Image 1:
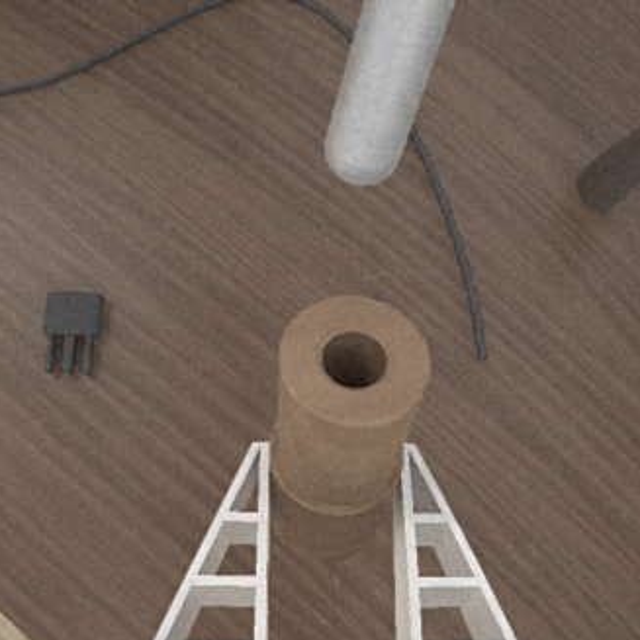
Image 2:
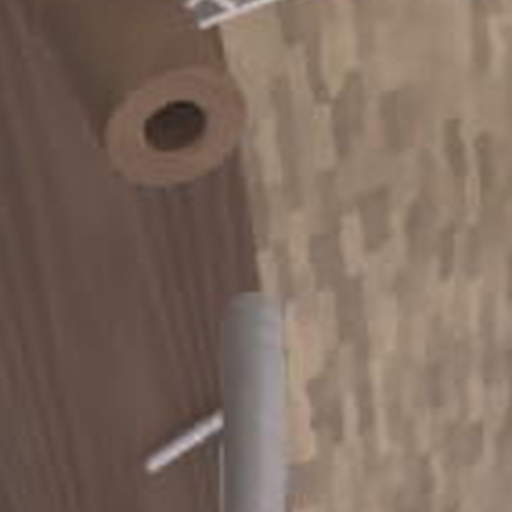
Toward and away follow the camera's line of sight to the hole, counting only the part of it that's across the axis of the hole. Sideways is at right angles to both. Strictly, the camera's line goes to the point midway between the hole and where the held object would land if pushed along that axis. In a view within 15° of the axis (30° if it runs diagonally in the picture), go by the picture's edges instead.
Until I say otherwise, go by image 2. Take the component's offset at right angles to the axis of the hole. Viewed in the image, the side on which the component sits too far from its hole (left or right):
Left
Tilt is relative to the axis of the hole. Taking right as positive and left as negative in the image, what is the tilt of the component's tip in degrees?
19.3°
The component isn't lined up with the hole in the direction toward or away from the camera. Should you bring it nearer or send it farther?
Nearer
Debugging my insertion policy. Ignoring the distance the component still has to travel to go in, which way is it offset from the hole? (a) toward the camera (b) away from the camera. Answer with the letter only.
b
